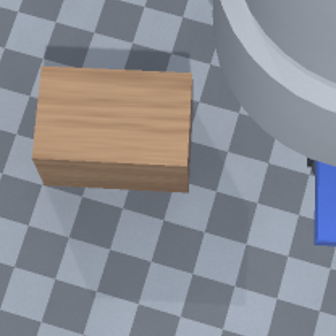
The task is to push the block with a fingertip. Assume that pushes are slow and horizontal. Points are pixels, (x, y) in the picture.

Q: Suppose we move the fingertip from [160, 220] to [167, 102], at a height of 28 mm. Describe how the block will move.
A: It slides, and turns counterclockwise by about 50° (seen from above).

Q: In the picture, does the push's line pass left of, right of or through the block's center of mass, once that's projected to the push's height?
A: Right of it

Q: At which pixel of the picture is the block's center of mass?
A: [116, 130]

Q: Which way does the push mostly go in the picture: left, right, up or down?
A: up
